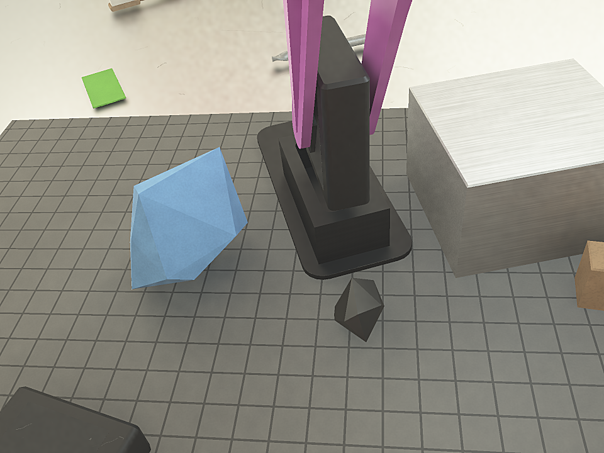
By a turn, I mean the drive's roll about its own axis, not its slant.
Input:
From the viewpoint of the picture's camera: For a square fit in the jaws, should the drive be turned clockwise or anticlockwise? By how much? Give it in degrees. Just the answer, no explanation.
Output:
anticlockwise, 2 deg
